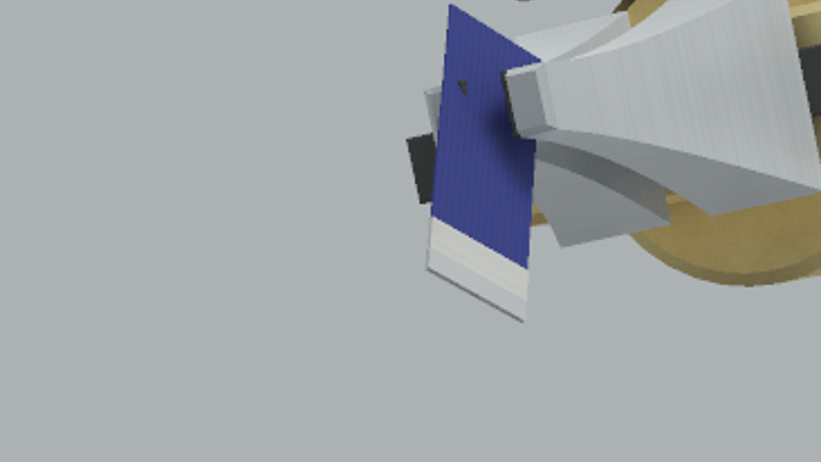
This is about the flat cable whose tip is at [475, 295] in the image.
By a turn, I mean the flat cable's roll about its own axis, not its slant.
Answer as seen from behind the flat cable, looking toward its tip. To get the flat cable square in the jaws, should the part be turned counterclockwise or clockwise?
Counterclockwise
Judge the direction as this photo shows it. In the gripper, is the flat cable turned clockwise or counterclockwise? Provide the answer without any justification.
Counterclockwise
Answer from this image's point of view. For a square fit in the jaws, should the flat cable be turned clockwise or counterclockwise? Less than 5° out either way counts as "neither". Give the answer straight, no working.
Clockwise
